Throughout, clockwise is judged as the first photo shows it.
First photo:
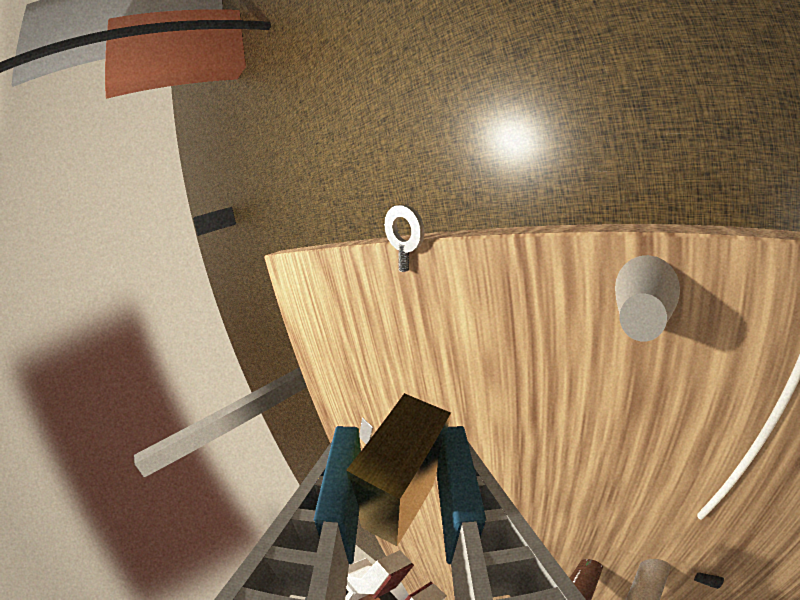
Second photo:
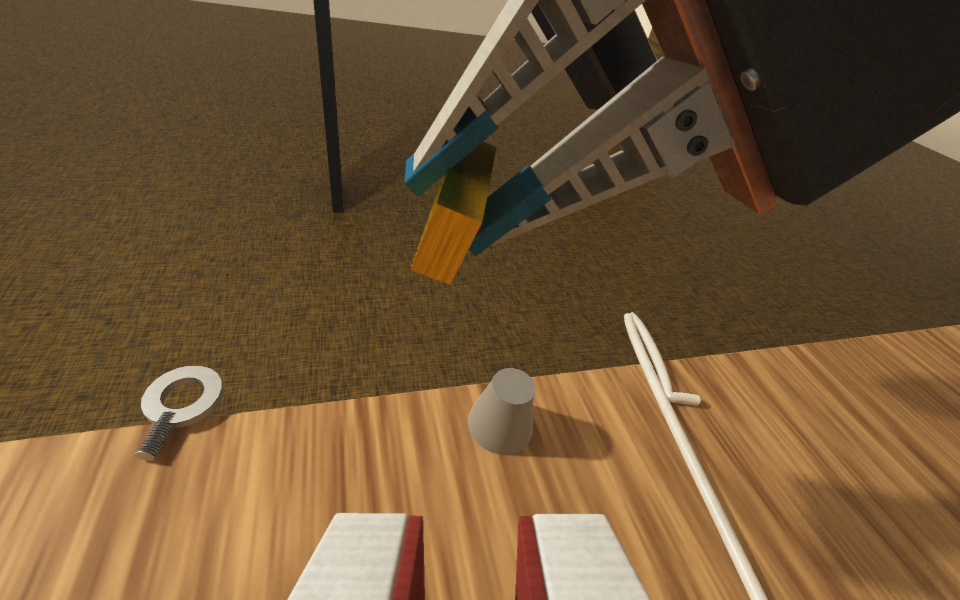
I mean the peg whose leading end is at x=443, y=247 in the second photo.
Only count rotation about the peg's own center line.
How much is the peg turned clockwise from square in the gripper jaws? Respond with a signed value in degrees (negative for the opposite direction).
29
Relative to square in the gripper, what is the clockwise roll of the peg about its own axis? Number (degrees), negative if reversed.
29
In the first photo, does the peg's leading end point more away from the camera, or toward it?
away
